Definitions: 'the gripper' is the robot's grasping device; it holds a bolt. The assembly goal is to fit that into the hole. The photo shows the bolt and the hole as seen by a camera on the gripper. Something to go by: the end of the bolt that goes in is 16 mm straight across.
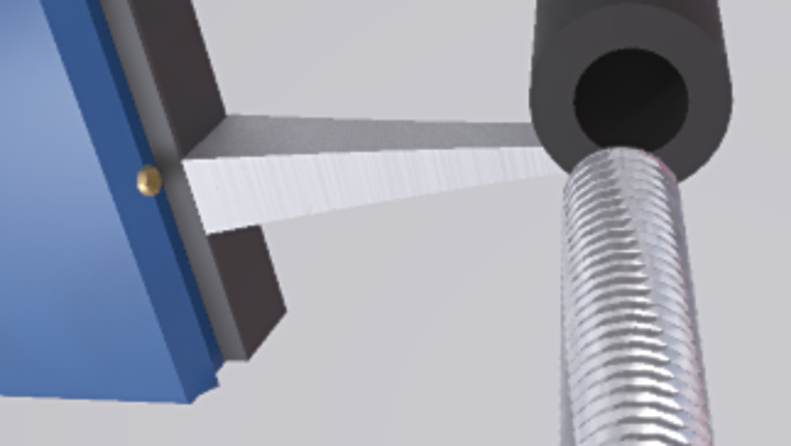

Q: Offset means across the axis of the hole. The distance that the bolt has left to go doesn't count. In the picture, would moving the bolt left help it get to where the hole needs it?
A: No
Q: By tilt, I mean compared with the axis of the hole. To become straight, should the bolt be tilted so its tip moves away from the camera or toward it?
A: It should be tilted so its tip moves toward the camera.
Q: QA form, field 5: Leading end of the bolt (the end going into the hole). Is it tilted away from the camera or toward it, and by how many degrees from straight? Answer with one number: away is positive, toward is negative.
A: 2°
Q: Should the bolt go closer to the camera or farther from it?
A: Closer
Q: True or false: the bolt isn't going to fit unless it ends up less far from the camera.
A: True
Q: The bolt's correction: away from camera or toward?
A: Toward the camera.
